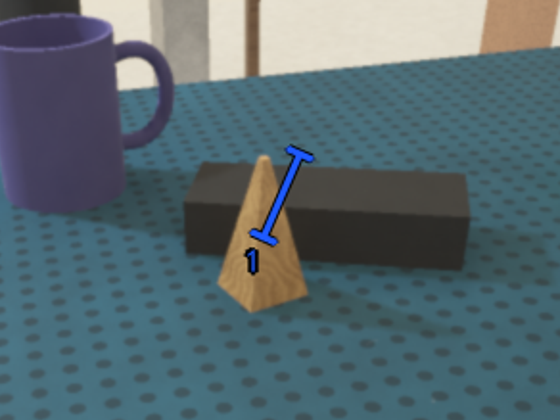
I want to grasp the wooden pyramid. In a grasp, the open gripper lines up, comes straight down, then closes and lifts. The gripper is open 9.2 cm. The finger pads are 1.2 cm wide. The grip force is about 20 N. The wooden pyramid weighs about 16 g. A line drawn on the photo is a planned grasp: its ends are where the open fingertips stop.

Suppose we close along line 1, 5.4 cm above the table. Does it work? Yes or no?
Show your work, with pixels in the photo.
Open fingertips: (263, 237) and (299, 154)
Way in: clear.
The fingers overlap it by 0.8 cm from their tips.
They meet a corner or a slope.
That's too steep for friction to hold.
Answer: No
